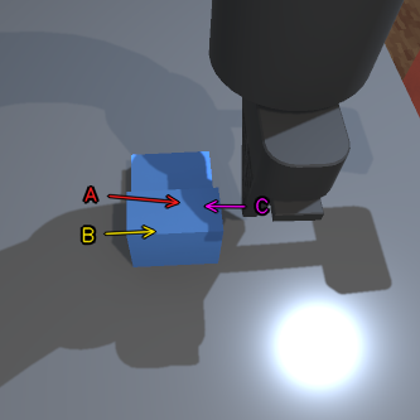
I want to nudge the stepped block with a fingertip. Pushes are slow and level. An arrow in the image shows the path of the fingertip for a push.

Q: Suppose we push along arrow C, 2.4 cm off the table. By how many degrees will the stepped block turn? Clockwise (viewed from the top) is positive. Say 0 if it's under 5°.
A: 0

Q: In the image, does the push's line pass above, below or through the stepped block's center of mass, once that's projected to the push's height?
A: Through it

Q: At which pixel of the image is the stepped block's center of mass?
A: [173, 212]

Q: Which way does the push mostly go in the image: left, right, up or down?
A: left

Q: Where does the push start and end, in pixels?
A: From [244, 206] to [206, 206]
